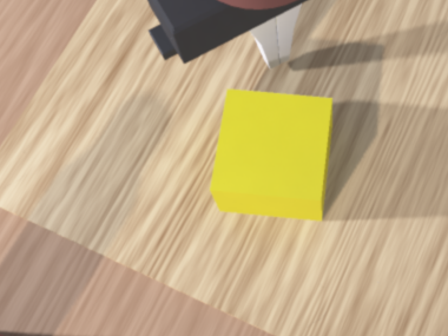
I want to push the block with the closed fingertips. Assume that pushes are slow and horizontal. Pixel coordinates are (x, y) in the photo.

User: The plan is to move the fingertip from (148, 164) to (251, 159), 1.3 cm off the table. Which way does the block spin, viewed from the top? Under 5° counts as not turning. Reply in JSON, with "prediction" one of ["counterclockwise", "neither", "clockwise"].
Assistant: {"prediction": "neither"}
